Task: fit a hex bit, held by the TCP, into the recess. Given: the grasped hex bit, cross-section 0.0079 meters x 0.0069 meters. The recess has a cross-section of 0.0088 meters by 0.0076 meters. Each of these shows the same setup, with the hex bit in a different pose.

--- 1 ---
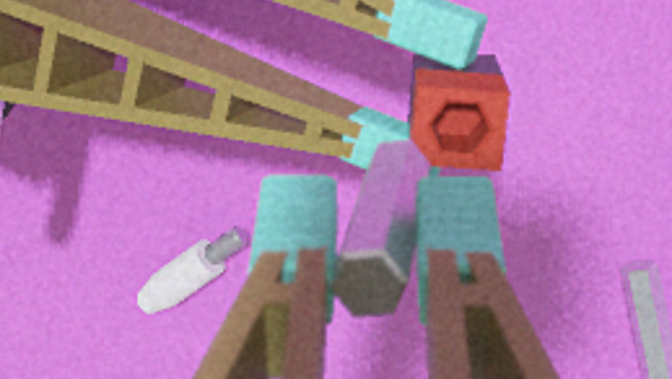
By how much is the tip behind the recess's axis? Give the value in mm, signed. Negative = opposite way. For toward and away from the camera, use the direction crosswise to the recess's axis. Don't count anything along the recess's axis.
-5
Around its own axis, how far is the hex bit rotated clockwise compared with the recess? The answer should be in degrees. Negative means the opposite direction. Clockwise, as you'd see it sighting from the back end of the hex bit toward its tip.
-12.5
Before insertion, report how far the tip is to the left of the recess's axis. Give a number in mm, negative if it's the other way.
9
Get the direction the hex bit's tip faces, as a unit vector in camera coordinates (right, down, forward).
[0.14, -0.28, 0.95]
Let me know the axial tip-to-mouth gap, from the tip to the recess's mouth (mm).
27 mm

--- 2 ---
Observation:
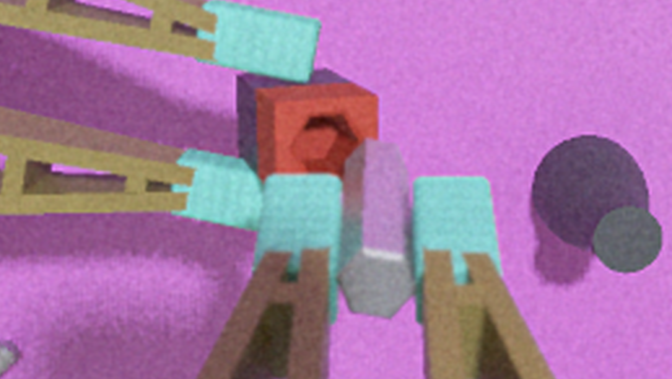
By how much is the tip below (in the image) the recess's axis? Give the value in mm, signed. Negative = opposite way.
2
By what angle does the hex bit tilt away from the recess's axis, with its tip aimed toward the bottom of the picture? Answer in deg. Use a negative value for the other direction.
-5.2
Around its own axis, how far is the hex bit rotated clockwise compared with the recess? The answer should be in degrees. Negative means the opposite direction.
10.5
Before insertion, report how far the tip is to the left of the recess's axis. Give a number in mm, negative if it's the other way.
-5
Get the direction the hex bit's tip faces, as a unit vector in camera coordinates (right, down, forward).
[0.04, -0.28, 0.96]
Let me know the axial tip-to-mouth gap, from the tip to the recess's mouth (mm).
4 mm
